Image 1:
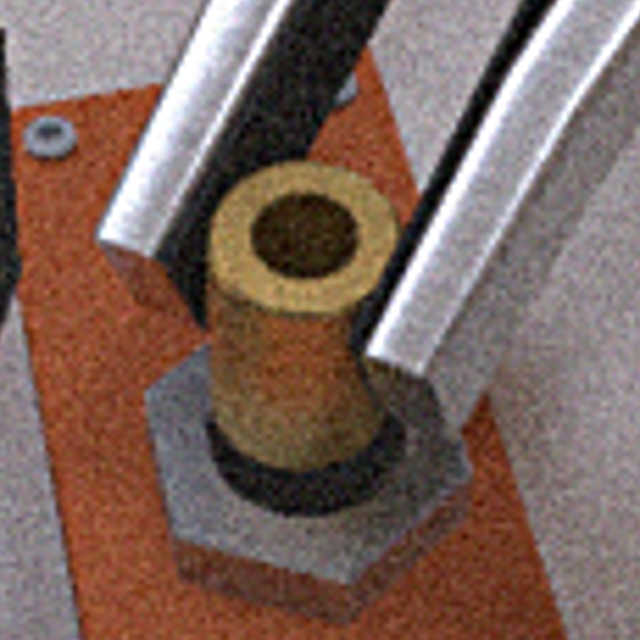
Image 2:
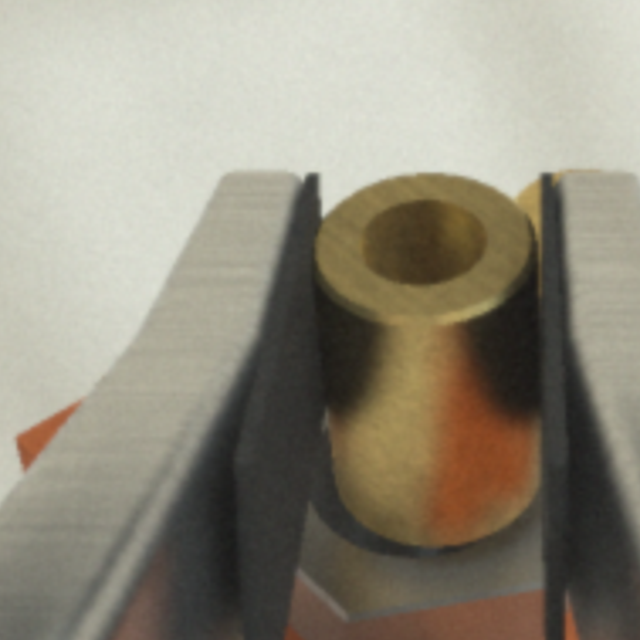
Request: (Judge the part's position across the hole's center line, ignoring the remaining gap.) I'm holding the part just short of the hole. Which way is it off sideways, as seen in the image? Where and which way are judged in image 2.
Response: Right.
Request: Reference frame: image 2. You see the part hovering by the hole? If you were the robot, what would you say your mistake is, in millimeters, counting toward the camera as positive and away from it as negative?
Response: +2 mm
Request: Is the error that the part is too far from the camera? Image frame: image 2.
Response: No
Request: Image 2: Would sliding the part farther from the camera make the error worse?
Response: No
